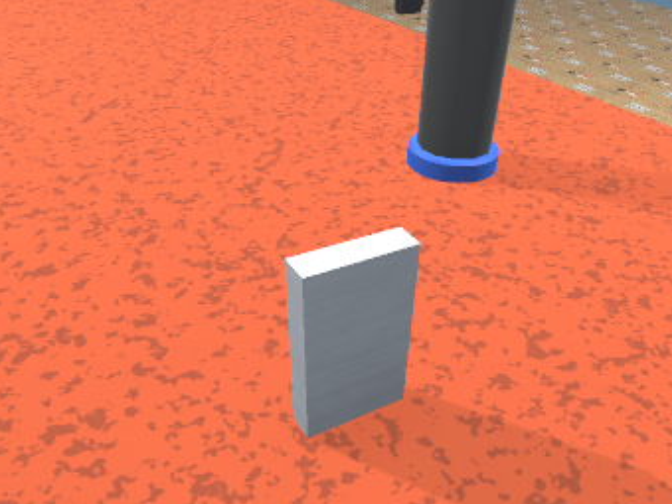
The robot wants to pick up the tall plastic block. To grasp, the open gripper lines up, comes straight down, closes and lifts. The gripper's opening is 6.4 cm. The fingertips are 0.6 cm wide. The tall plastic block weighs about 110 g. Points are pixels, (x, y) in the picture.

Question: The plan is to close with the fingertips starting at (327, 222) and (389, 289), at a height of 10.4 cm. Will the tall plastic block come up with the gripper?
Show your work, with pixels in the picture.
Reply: Way in: clear.
The fingers overlap it by 0.3 cm from their tips.
Width at the pads: 1.7 cm
Once gripped, the pads press on it head-on.
Weight: about 110 g
Center of mass: (351, 337), 0.2 cm horizontally from the middle of where it's gripped
The pads can hold that.
Answer: Yes.
